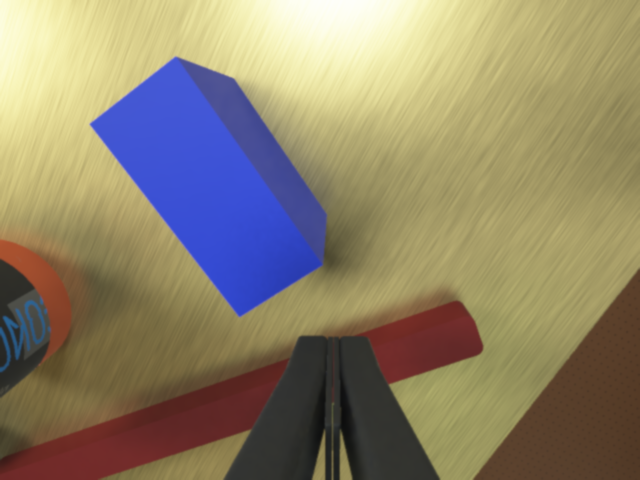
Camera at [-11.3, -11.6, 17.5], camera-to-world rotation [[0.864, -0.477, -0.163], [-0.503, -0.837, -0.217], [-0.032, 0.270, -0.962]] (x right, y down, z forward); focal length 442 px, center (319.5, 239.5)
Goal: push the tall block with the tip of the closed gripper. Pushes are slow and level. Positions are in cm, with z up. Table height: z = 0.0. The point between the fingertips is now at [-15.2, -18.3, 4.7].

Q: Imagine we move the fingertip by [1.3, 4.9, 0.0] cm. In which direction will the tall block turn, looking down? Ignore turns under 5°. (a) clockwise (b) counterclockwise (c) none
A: b

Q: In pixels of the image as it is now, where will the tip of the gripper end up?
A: [288, 218]

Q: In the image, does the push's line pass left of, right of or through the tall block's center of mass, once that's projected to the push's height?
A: Right of it

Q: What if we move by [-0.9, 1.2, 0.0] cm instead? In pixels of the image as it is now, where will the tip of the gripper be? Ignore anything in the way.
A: [289, 348]

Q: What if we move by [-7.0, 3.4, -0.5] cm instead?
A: [109, 367]

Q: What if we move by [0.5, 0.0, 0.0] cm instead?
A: [346, 357]

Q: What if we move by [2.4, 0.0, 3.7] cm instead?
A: [420, 406]

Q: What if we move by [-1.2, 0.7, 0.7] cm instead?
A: [288, 374]

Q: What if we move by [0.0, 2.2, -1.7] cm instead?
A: [302, 289]

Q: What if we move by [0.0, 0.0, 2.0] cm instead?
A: [332, 402]
